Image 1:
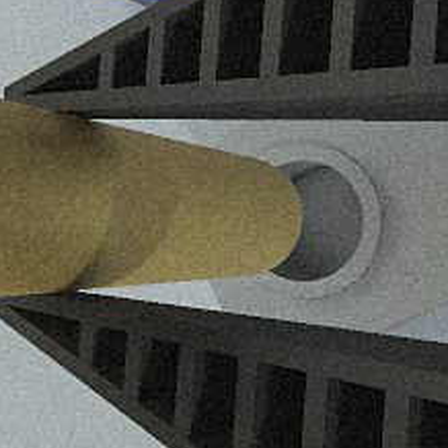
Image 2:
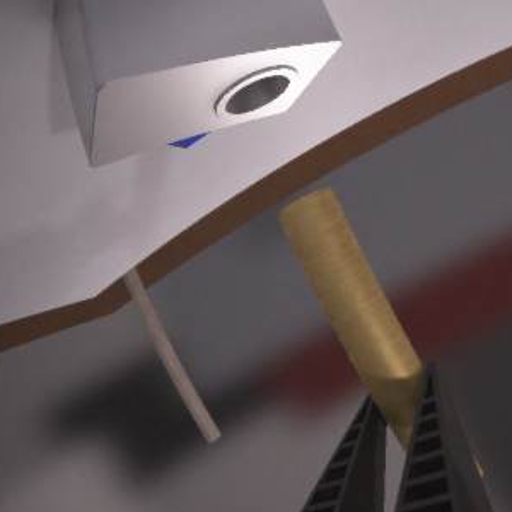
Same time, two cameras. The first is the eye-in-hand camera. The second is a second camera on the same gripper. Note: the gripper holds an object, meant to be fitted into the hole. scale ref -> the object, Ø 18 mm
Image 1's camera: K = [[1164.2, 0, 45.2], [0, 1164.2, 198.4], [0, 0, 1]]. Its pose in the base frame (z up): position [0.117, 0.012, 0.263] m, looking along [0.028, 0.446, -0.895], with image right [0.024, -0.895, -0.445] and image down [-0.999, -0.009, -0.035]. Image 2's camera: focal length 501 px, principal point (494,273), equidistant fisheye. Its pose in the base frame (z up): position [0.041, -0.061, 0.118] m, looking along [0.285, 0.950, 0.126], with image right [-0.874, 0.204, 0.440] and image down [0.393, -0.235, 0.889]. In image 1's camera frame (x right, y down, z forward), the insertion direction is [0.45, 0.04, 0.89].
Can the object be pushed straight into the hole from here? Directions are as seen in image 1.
Yes. It's lined up and straight, so slide it straight in.
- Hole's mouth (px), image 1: (302,220)
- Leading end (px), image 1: (243,216)
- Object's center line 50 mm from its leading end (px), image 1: (113,207)
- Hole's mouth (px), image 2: (257,95)
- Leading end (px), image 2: (304,202)
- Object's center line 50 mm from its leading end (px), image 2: (381,353)
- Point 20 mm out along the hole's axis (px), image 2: (281,151)
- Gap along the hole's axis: 37.2 mm
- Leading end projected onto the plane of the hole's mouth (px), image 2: (257,95)
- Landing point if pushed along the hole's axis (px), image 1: (304,221)
